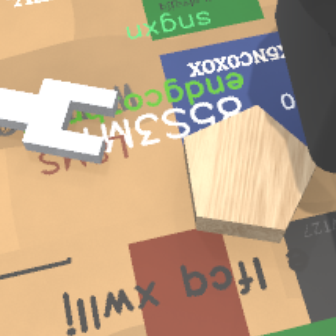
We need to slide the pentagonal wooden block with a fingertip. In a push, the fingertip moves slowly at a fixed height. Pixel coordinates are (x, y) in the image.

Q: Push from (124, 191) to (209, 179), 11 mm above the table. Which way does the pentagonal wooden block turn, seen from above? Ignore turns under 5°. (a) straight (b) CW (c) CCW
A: a
